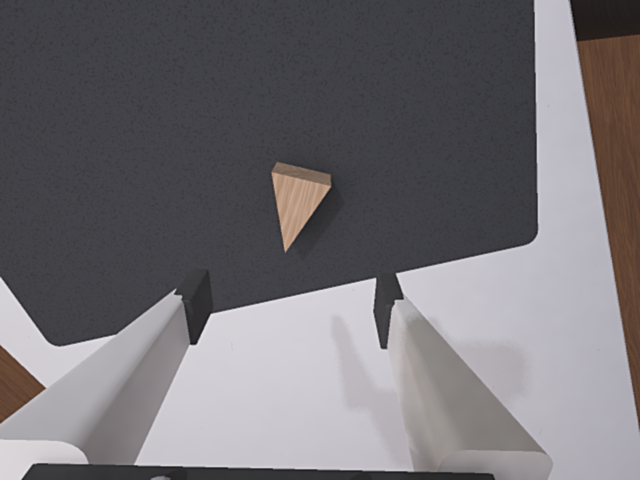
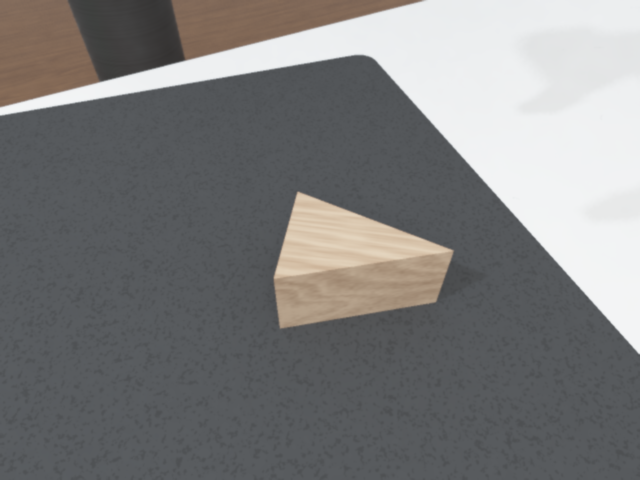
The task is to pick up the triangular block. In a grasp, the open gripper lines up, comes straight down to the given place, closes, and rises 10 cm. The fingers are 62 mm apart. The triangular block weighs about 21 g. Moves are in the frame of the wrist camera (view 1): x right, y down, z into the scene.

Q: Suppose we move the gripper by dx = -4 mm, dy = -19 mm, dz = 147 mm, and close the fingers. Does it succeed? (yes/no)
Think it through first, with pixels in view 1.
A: Open fingertips: [262, 239] and [341, 241]
Their height above the table: 9 mm
Way in: clear.
The fingers overlap it by 21 mm from their tips.
Width at the pads: 4 mm
Once gripped, the pads press on it about 20° from head-on.
Weight: about 21 g
Center of mass: [297, 198], 34 mm horizontally from the middle of where it's gripped
The pads can hold that.
Answer: yes
